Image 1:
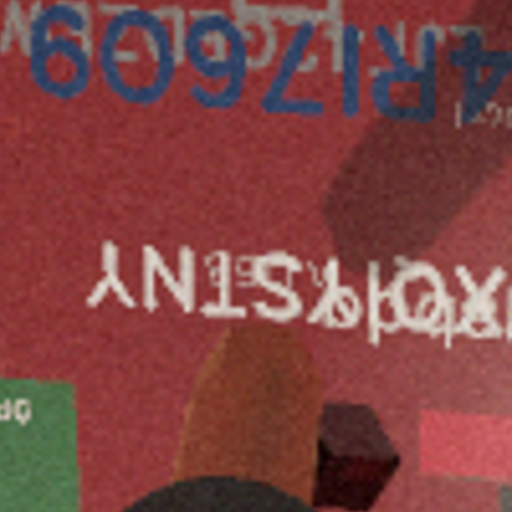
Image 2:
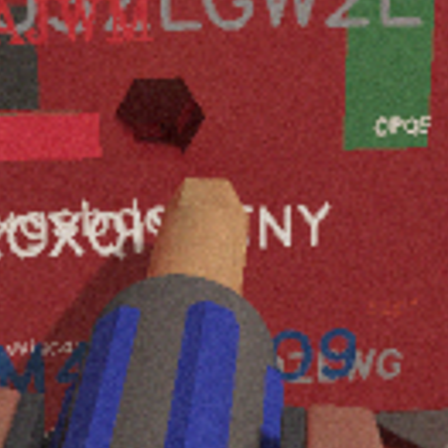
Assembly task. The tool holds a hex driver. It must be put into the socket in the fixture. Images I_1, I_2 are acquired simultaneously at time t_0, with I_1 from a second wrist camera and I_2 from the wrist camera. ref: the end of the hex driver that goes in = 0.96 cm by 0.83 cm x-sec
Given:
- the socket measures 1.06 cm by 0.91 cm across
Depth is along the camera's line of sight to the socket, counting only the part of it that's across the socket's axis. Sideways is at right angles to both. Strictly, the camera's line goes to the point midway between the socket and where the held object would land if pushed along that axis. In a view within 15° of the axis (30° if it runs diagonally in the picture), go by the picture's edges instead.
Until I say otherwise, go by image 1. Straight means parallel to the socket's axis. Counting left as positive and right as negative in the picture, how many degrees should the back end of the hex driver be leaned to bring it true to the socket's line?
8.5°

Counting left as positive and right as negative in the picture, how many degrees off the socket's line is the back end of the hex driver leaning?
-8.5°

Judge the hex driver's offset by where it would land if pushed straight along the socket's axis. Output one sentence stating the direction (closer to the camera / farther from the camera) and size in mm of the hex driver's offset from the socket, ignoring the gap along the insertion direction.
The hex driver is 6 mm closer to the camera.

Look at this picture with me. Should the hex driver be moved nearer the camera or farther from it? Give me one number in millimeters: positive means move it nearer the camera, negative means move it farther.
-6 mm

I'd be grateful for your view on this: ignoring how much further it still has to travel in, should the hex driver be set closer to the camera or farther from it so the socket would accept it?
farther

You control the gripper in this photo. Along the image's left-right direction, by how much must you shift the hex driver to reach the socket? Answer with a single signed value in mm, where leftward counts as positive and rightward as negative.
-8 mm

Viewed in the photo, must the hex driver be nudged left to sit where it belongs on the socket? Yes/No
No
